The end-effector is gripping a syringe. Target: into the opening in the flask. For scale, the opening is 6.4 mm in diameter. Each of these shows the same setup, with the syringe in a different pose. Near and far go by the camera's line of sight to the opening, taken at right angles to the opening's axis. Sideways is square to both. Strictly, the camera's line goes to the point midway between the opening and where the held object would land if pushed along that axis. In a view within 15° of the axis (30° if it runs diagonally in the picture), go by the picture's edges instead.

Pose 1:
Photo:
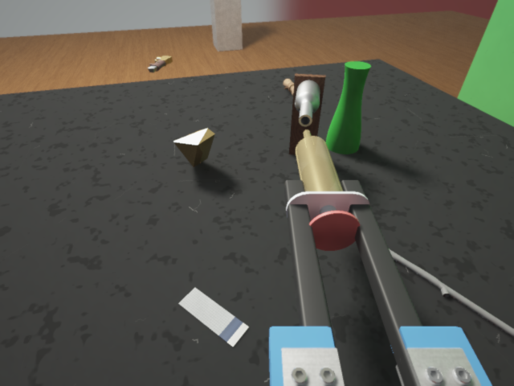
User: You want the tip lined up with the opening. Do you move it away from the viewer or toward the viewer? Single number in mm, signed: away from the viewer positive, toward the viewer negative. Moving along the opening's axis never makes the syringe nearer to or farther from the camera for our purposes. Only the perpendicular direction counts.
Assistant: -5
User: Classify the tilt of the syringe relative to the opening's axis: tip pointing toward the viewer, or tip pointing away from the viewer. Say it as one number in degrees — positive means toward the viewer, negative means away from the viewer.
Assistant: -1
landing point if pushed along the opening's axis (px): (307, 127)
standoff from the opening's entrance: 8 mm

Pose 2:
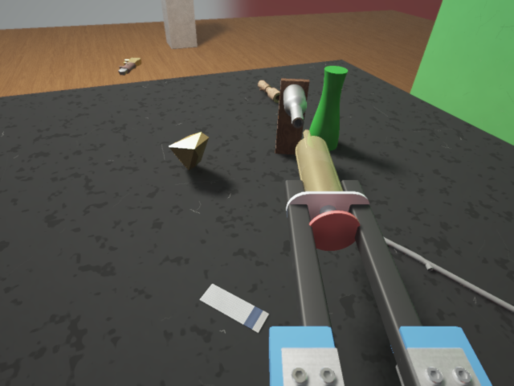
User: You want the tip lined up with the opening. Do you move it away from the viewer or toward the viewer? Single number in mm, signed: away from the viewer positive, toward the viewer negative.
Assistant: 4
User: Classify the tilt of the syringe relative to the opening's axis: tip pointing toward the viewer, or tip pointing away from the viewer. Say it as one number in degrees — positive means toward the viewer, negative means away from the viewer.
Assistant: -1
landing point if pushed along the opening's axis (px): (303, 116)
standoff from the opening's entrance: 25 mm

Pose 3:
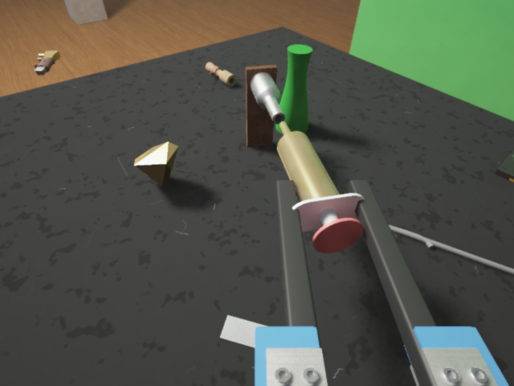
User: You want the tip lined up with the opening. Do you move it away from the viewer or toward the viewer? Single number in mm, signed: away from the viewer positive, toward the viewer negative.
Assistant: 1
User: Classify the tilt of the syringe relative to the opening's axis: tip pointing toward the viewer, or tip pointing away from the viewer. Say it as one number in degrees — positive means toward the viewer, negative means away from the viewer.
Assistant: 0
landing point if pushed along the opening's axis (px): (278, 116)
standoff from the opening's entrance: 10 mm

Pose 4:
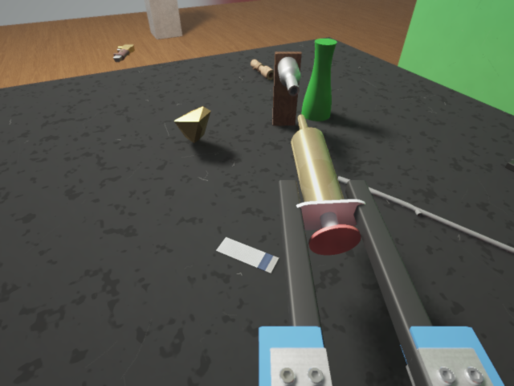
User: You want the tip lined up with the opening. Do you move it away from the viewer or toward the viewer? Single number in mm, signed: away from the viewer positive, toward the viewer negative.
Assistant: 8
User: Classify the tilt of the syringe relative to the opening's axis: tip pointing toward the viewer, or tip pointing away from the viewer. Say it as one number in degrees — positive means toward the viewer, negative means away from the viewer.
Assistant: 8
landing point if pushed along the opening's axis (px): (291, 81)
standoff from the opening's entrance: 62 mm

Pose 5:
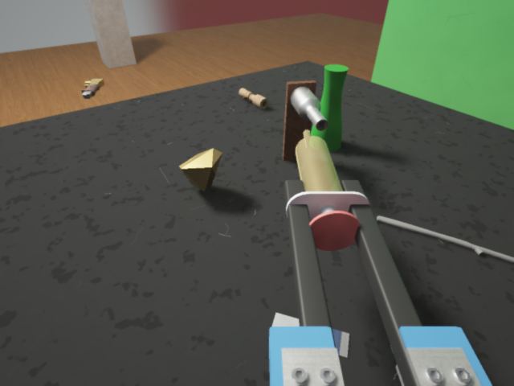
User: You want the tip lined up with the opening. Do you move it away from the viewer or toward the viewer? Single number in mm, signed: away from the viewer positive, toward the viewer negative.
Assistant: 10
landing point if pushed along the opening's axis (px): (302, 125)
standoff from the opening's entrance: 11 mm

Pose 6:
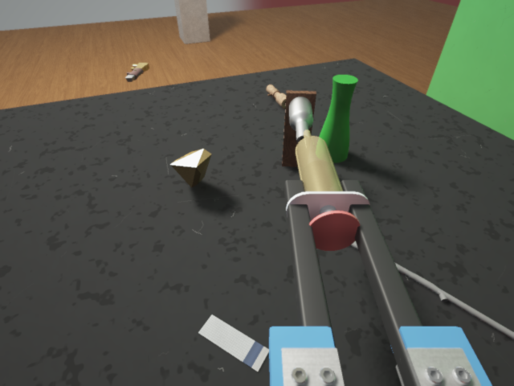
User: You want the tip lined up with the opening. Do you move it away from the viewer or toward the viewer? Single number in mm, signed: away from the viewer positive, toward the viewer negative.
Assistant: 9
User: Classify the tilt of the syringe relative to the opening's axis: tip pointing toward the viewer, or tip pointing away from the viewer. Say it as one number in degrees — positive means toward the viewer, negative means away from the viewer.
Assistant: -2
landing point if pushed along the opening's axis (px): (306, 129)
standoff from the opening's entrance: 5 mm
